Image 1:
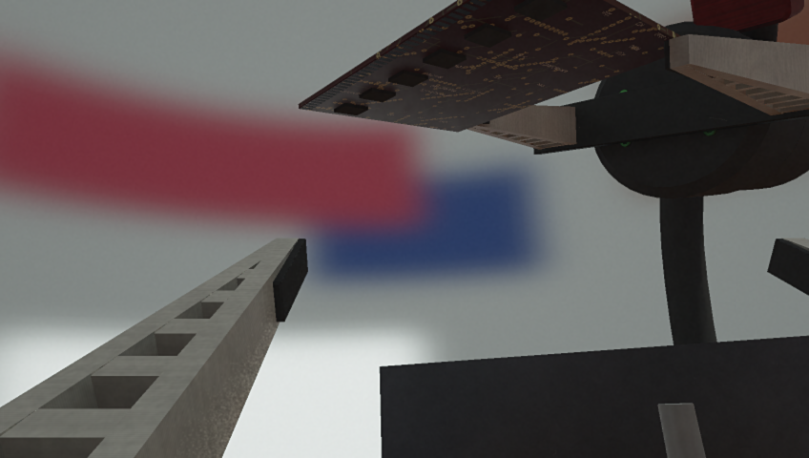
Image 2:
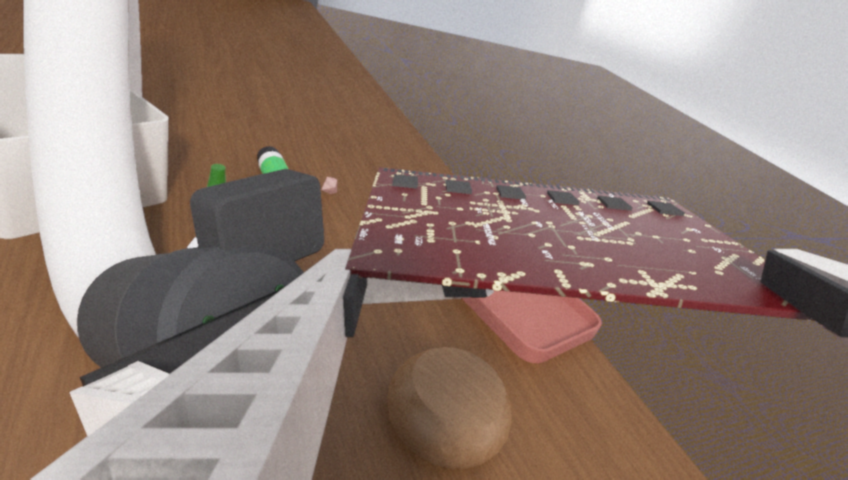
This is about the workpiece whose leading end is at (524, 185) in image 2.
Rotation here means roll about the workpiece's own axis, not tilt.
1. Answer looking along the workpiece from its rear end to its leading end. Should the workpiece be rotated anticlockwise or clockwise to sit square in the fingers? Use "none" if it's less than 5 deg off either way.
Anticlockwise

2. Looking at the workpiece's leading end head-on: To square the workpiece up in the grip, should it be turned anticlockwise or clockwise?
Clockwise

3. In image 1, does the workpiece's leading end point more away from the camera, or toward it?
Toward
